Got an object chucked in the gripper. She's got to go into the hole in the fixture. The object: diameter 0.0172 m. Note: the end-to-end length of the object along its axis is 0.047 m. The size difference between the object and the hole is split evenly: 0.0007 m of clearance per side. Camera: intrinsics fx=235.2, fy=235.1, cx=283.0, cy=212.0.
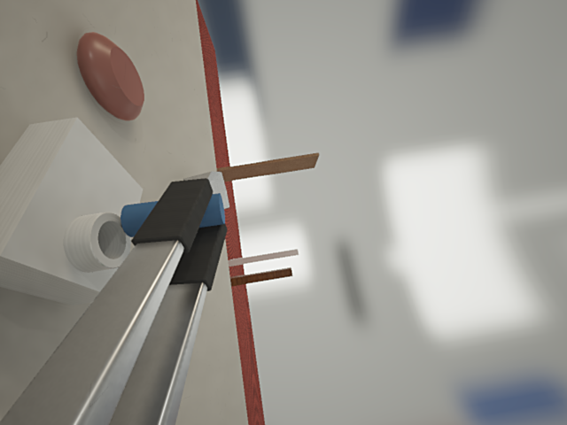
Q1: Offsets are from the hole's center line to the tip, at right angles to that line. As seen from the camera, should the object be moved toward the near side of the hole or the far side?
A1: near

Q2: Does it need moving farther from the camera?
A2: No.

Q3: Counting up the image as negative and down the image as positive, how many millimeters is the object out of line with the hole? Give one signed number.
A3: -8.0 mm

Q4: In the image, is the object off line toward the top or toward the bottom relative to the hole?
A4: Toward the top

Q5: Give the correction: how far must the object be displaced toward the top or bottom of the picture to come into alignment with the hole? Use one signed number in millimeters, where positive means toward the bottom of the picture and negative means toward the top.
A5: +8.0 mm

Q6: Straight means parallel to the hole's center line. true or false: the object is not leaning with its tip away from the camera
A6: true
